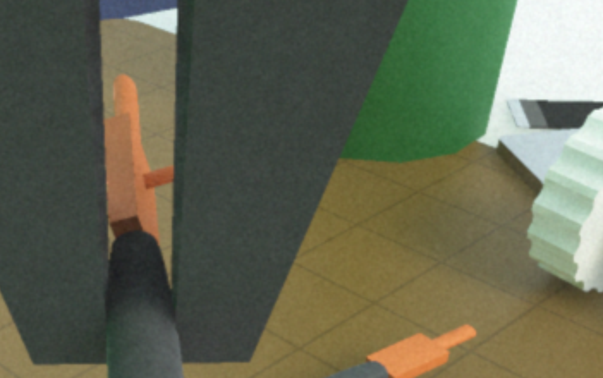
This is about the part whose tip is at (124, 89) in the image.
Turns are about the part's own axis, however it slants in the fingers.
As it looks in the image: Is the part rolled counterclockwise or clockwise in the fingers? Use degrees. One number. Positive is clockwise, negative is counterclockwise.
-16.4

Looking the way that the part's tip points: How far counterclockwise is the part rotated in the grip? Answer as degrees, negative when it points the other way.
16.4

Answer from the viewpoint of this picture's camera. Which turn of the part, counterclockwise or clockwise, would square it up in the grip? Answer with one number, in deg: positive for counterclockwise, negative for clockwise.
-16.4

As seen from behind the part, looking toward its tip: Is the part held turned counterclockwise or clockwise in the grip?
counterclockwise
